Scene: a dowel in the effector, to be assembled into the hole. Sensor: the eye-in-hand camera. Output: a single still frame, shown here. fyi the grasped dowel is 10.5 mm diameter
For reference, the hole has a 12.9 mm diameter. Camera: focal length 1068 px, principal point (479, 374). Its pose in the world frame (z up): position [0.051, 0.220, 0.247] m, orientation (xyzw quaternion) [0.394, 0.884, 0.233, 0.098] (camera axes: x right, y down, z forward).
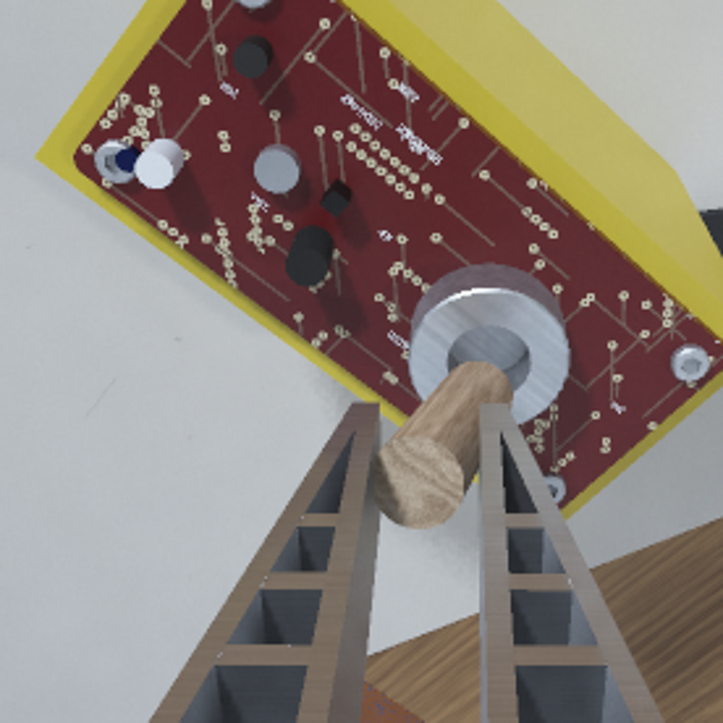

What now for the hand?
Tilt the dowel's back end 9° to the right and 18° away from the viewer, pivoting on its tip. Shift the dowel 1.9 mm to the right. Then push it straight in.

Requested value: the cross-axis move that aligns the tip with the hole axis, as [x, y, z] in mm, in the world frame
[-1.3, 1.4, 0.0]

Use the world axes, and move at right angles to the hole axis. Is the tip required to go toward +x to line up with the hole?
No

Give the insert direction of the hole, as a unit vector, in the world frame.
[0.00, 0.00, -1.00]
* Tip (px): (477, 396)
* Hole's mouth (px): (489, 363)
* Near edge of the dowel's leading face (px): (478, 361)
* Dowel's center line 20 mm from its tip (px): (452, 431)
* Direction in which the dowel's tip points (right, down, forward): [0.16, -0.20, 0.97]
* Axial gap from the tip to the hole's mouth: 9.9 mm
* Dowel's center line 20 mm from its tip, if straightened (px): (478, 475)
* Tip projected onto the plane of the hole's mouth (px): (476, 363)
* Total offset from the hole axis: 1.9 mm
